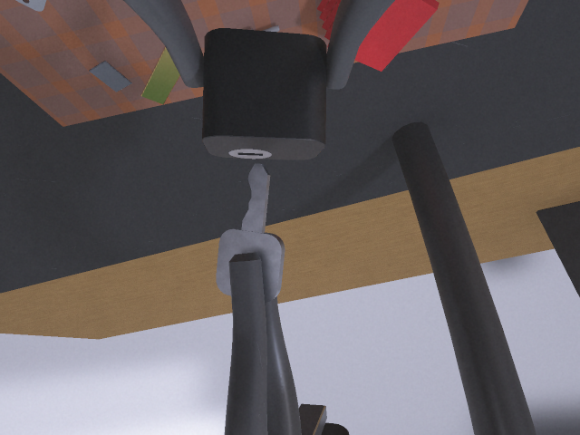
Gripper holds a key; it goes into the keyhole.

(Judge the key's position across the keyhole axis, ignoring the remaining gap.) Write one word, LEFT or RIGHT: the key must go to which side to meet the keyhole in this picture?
LEFT
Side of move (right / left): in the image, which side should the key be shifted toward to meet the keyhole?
Left
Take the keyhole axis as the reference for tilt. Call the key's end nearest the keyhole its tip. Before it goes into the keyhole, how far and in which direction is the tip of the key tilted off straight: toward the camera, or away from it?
6.5° toward the camera
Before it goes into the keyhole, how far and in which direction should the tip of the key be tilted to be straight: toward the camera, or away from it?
6.5° away from the camera
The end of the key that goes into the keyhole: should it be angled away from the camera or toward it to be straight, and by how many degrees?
Away from the camera, 6.5°
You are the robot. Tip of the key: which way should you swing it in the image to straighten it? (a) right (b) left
b
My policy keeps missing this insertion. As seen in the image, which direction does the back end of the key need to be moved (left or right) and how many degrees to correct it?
Right, 4.5 degrees
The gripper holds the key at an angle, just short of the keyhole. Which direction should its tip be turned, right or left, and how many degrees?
Left, 4.5 degrees
